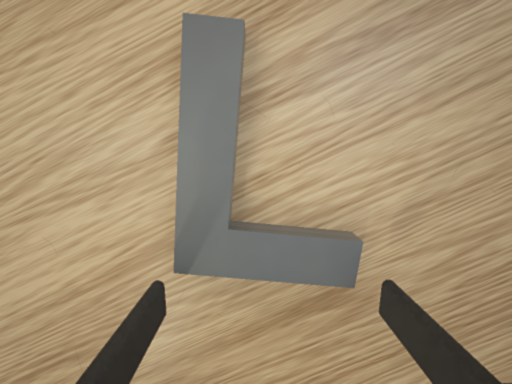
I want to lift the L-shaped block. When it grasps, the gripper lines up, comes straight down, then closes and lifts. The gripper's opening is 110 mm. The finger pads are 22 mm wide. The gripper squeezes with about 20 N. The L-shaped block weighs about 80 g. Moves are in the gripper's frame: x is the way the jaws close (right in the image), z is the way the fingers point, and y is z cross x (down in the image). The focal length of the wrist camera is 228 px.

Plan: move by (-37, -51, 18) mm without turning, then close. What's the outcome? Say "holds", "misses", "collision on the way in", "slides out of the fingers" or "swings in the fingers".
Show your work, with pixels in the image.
Open fingertips: (105, 193) and (304, 193)
Their height above the table: 8 mm
Way in: clear.
The fingers overlap it by 7 mm from their tips.
Width at the pads: 29 mm
Once gripped, the pads press on it about 5° from head-on.
Weight: about 80 g
Center of mass: (240, 194), 18 mm horizontally from the middle of where it's gripped
The pads can hold that.
Answer: holds

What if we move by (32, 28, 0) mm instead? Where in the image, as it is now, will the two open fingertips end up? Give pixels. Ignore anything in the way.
(229, 344) and (431, 342)
